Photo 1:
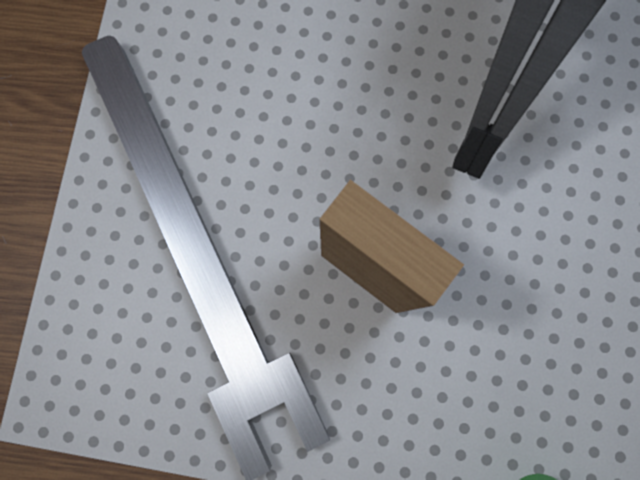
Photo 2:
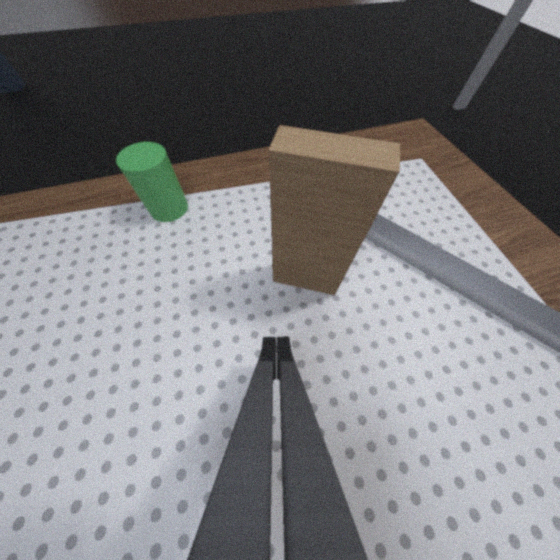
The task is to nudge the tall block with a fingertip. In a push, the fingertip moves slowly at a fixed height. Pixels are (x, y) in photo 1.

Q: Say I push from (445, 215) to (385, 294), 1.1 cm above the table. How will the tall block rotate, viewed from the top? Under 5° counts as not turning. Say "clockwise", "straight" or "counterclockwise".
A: clockwise
